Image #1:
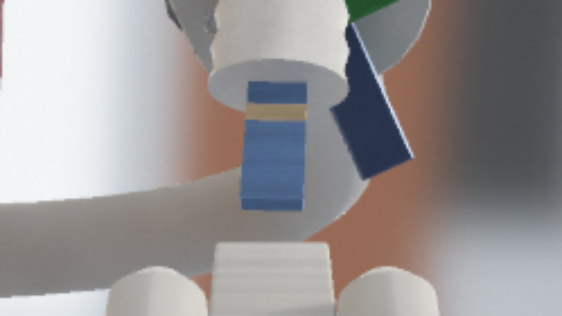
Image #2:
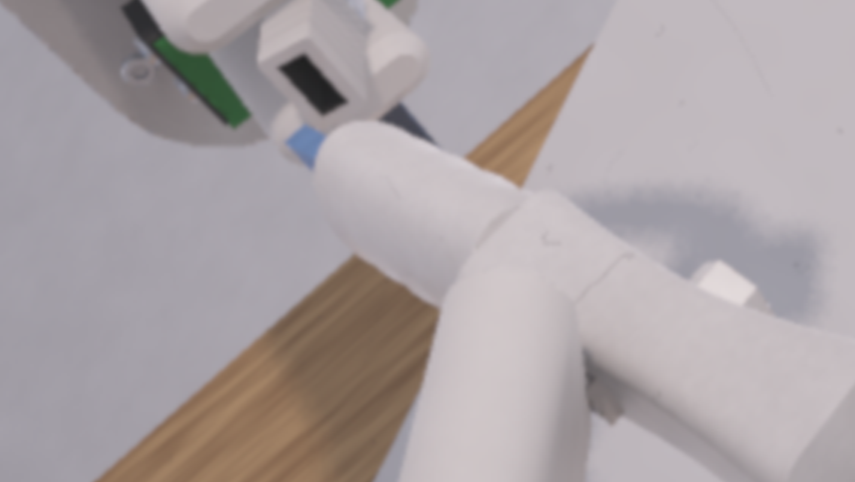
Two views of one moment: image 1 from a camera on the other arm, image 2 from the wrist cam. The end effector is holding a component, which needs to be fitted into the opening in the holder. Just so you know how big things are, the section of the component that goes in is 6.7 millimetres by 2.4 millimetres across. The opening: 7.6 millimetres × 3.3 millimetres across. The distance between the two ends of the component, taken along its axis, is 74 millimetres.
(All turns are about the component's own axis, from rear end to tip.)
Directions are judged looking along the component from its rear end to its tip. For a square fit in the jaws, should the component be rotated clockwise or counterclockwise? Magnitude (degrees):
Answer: 36° clockwise

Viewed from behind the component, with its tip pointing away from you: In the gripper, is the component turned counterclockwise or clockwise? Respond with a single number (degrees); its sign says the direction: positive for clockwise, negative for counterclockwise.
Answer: -36

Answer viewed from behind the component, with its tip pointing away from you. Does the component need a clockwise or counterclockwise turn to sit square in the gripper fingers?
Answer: clockwise
